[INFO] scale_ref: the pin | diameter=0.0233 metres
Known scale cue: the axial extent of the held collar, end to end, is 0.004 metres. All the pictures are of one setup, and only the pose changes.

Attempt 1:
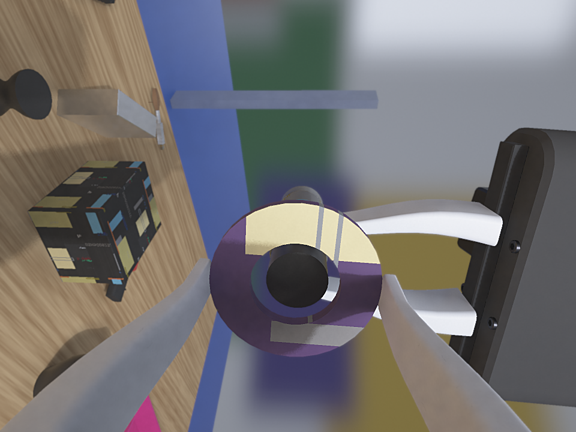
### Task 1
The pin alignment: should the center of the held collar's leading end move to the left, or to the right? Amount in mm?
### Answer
0.7 mm right
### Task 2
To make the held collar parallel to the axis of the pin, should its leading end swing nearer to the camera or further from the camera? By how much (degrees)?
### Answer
0 degrees

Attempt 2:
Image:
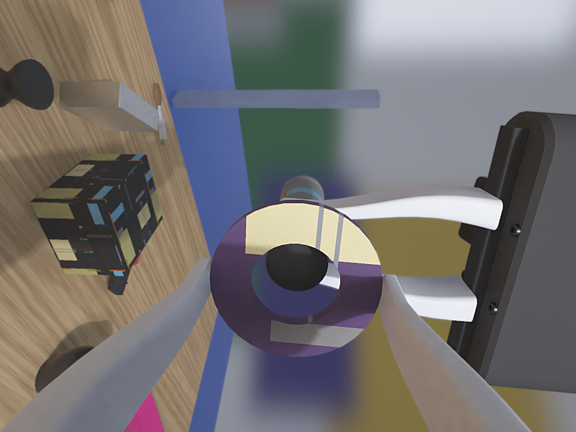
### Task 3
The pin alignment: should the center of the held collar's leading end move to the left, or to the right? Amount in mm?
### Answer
0.0 mm
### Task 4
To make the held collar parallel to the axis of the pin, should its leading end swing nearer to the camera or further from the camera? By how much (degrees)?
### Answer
0 degrees
